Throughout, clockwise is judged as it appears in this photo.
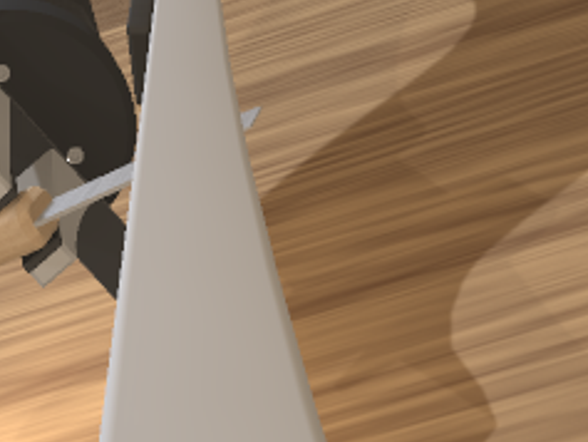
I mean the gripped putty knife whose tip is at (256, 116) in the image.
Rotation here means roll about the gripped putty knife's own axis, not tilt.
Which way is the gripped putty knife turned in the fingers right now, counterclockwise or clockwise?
clockwise
